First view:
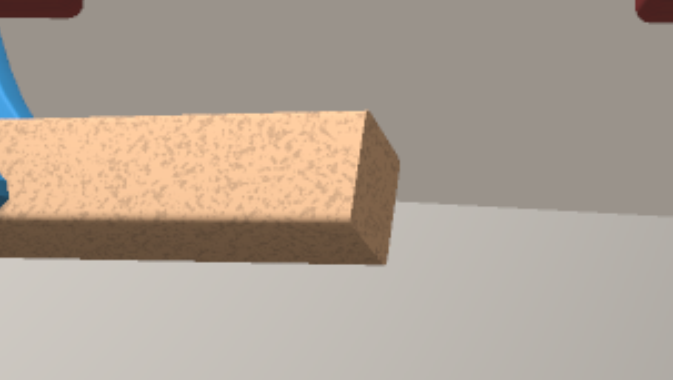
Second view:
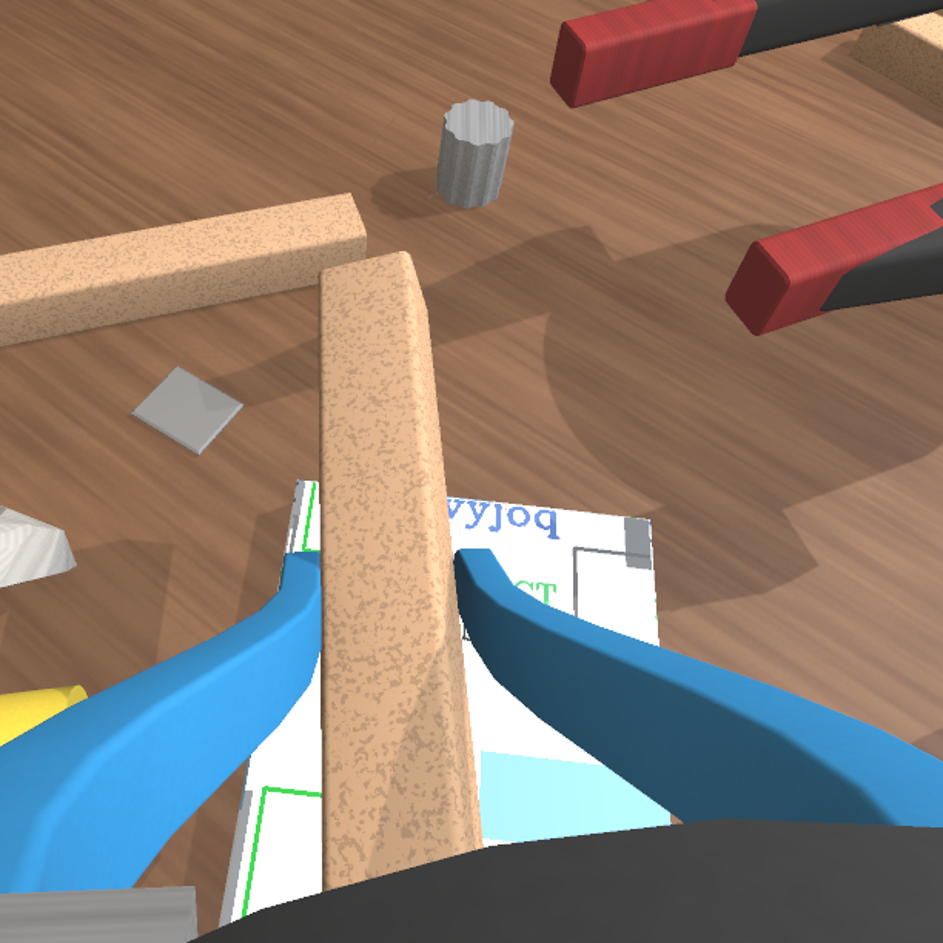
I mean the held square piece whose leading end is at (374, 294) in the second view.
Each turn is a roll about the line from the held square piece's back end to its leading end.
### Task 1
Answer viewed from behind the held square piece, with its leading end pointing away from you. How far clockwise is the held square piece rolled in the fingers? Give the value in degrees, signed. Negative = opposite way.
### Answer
-17
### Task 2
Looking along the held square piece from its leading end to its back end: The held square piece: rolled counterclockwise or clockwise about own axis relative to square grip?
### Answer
Clockwise
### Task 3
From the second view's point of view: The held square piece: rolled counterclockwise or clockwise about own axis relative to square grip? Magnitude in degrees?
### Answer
Counterclockwise, 17 degrees
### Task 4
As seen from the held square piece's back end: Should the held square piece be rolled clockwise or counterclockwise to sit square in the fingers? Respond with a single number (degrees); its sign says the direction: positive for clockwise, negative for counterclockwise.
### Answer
17
